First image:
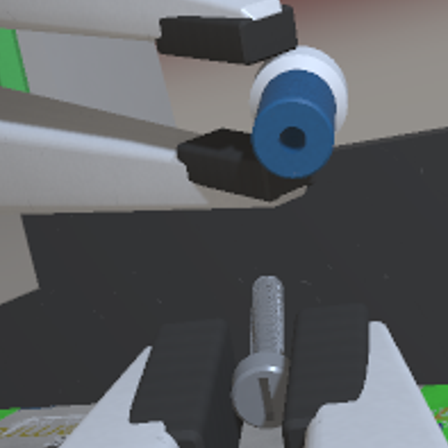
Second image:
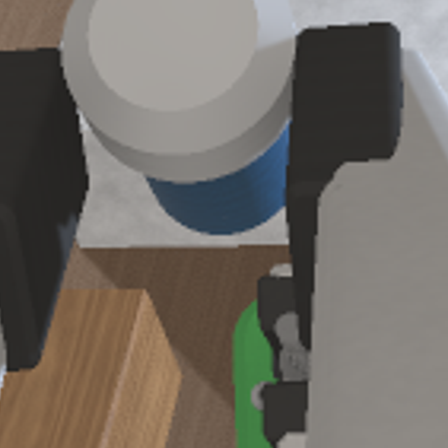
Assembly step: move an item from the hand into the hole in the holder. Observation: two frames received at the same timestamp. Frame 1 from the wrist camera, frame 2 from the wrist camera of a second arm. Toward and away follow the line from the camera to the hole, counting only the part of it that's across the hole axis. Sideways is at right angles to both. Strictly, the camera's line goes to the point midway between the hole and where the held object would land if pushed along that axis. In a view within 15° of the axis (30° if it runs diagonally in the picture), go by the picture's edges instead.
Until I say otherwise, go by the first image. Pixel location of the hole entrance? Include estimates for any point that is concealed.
(292, 140)
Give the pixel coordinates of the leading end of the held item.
(267, 289)
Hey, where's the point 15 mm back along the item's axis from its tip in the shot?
(267, 356)
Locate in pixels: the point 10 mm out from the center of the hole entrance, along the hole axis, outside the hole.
(288, 164)
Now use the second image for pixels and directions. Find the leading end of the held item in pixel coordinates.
(290, 327)
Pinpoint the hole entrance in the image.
(224, 163)
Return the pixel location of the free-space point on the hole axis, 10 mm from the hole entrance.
(240, 205)
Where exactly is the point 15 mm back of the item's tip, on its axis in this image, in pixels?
(302, 352)
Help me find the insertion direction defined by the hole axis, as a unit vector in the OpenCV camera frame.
[-0.10, -0.27, -0.96]
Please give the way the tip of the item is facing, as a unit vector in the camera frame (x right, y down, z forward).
[-0.10, -0.21, -0.97]
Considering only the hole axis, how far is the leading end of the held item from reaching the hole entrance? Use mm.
49.4 mm
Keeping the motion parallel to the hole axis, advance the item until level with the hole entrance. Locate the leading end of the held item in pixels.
(227, 163)
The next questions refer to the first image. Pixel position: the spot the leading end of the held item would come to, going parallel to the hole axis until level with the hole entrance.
(292, 138)
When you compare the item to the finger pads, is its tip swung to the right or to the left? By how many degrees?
3° left
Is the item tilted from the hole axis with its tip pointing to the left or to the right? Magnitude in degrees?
3° left
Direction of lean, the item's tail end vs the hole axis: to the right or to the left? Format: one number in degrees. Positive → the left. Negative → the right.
-3
